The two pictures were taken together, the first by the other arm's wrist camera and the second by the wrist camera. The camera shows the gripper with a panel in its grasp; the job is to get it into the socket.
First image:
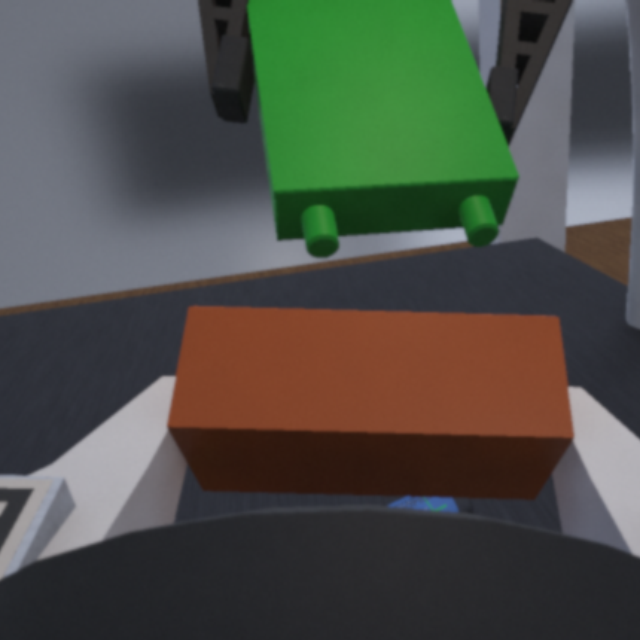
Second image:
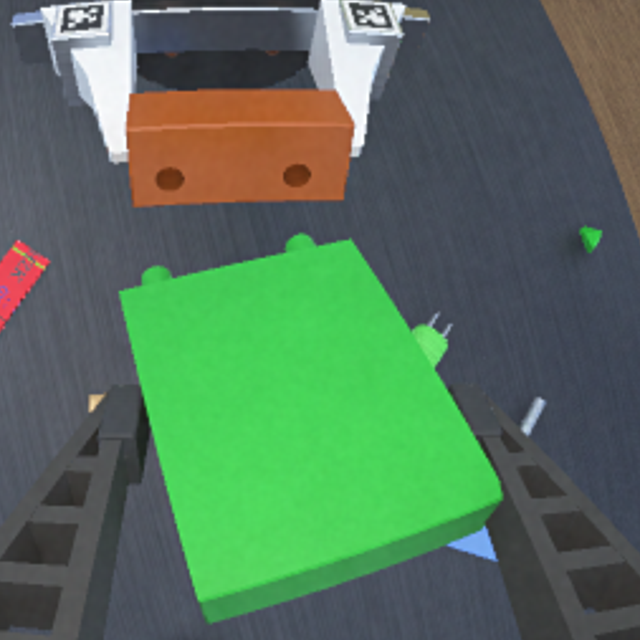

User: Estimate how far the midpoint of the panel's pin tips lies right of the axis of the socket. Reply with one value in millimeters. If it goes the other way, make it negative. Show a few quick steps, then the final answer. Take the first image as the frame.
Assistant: Leading end at [405, 242], socket at [383, 363]
Gap along the axis ≈ 30.5 mm
Pushed straight in, it lands at [405, 371]
Its miss has a component of 22.0 px right
Scale that way ≈ 5.61 px/mm
Offset = 22.0 / 5.61 = 3.9 mm
Answer: 3.9

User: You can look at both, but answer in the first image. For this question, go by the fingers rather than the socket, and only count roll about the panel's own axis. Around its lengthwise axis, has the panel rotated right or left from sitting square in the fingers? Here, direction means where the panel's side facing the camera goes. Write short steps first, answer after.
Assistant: Across its leading end, its midline runs from [306, 249] to [498, 236]
Square in the fingers, that would run from [306, 252] to [499, 233]
So it's rolled about 2° right
Answer: right

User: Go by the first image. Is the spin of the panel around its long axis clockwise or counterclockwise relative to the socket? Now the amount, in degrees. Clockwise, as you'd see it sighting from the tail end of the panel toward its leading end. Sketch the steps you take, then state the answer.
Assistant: Across its leading end, its midline runs from [306, 249] to [498, 236]
Matched to the socket, that would run from [307, 254] to [500, 231]
So it's rolled about 4° counterclockwise
Answer: counterclockwise, 4°

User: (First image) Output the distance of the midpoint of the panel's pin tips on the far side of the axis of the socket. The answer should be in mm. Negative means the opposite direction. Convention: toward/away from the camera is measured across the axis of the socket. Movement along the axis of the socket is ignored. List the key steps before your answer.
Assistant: The first image: leading end at [405, 242], socket at [383, 363]
The second image: leading end at [228, 259], socket at [233, 176]
Let g be the gap along the axis, d the offset away from the first image's camera, and s the offset to the right in the first image
s ≈ 3.9 mm
In the first image it looks 24.2 mm out along the axis: 0.84 g - 0.55 d + 0.01 s = 24.2
In the second image it looks 18.0 mm out along the axis: 0.54 g + 0.83 d - 0.17 s = 18.0
Solving: g = 30.5 mm, d = 2.6 mm
Answer: 2.6

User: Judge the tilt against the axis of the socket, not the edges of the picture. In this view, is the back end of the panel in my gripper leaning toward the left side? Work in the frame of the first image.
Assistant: Yes

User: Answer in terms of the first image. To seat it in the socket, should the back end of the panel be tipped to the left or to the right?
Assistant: right
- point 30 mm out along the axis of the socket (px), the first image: [385, 235]
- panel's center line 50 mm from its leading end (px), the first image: [364, 84]
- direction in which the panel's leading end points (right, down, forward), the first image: [0.17, 0.88, -0.45]
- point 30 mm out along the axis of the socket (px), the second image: [246, 248]
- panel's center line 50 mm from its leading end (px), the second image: [308, 443]
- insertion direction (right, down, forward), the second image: [-0.10, -0.77, 0.63]
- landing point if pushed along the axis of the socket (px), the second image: [218, 185]
